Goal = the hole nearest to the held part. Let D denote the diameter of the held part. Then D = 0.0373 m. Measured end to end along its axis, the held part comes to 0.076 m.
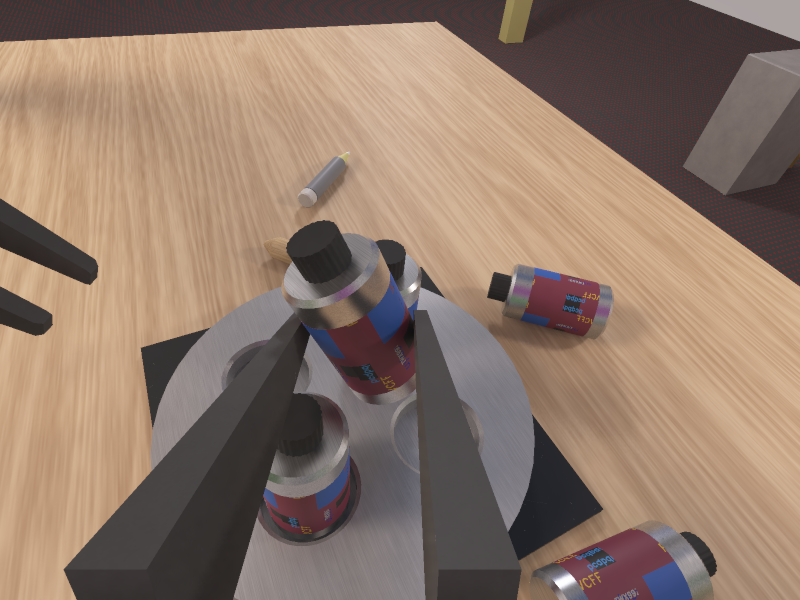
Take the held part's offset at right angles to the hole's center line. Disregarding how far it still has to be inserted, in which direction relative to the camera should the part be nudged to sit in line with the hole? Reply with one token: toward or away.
toward

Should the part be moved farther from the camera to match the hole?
No

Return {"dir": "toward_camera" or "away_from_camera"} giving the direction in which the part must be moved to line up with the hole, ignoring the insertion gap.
{"dir": "toward_camera"}

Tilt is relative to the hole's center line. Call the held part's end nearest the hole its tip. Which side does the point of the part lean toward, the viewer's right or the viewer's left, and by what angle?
The viewer's right, 23°

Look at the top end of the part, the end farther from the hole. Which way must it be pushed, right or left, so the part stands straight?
Right

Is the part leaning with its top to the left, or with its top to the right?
Top to the left

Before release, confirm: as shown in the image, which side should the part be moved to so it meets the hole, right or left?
Right

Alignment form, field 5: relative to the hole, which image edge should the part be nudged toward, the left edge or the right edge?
Right edge

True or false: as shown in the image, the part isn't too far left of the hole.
False
